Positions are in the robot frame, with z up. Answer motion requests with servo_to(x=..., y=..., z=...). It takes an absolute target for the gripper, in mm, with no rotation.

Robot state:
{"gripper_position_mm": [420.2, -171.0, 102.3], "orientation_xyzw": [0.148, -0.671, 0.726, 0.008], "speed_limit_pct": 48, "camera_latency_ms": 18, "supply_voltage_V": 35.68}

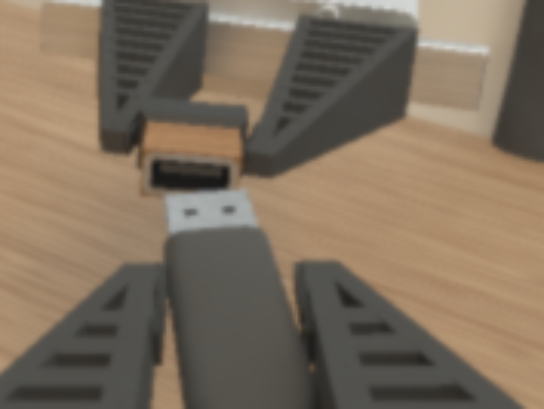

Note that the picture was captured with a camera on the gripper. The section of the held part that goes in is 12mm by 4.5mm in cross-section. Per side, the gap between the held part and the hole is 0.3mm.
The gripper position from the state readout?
[420.2, -171.0, 102.3]
